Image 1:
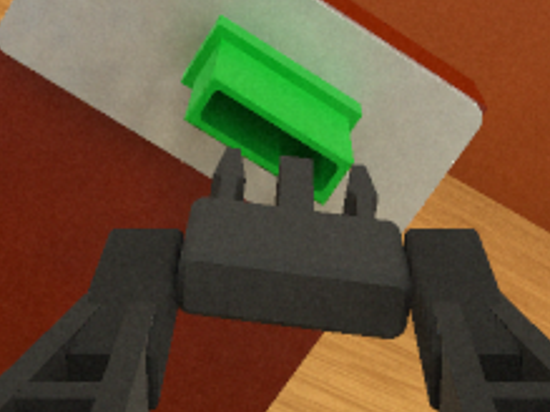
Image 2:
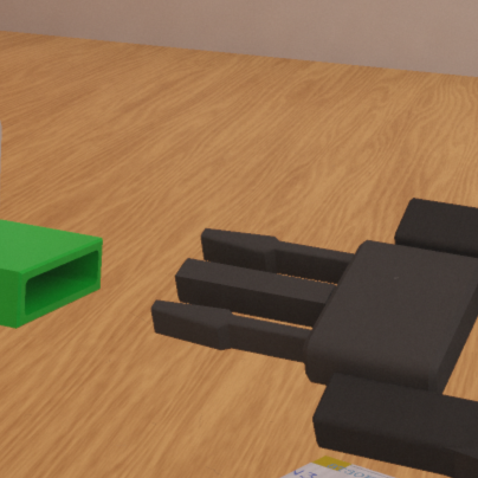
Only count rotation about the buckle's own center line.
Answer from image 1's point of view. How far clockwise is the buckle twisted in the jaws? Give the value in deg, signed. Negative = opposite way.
+8

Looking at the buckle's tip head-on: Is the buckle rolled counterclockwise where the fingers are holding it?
yes

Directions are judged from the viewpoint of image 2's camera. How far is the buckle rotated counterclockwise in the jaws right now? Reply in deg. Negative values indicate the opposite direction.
-8
